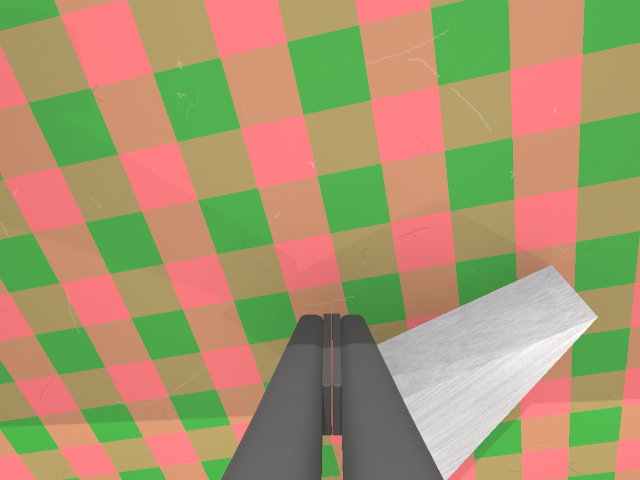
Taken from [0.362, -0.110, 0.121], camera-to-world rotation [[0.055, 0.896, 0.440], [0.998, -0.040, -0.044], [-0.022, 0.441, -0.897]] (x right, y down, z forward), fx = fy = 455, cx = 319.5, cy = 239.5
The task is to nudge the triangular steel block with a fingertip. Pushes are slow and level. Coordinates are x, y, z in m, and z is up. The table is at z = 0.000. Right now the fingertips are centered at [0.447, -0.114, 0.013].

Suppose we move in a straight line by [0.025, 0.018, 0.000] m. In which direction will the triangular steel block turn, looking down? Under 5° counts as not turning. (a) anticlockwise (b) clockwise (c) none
a

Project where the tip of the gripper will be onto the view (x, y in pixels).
[392, 397]

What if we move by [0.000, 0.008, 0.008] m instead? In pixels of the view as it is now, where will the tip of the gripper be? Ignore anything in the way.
[360, 354]

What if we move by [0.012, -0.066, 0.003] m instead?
[119, 378]
